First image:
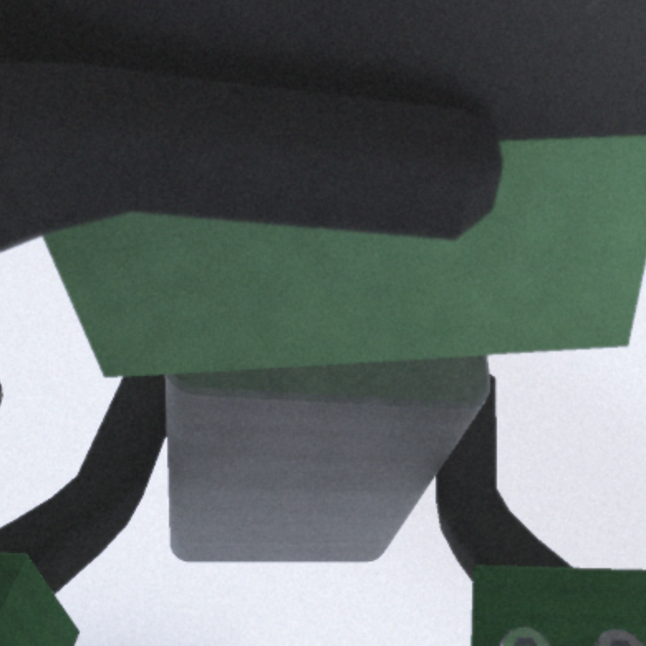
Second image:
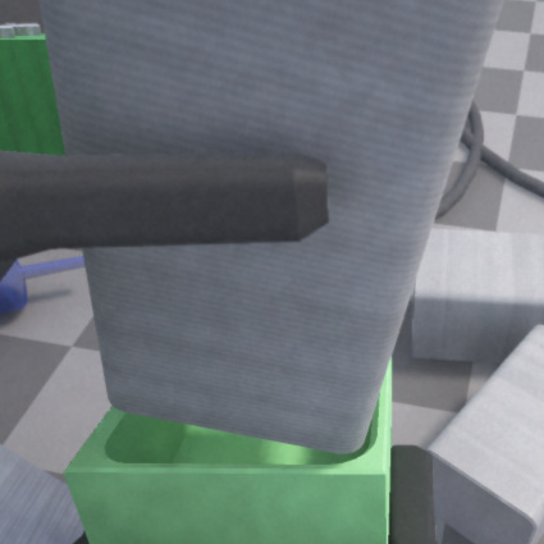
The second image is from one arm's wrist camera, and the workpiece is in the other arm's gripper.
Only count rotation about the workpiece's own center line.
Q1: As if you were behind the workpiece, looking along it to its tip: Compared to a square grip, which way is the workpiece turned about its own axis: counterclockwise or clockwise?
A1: clockwise

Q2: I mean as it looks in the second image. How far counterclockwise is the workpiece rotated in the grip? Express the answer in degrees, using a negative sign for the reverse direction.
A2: -6.5

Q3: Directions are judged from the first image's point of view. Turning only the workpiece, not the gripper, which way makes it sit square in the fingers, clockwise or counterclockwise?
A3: clockwise

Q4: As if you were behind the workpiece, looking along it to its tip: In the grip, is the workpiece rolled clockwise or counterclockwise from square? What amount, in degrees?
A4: 6.5 degrees clockwise
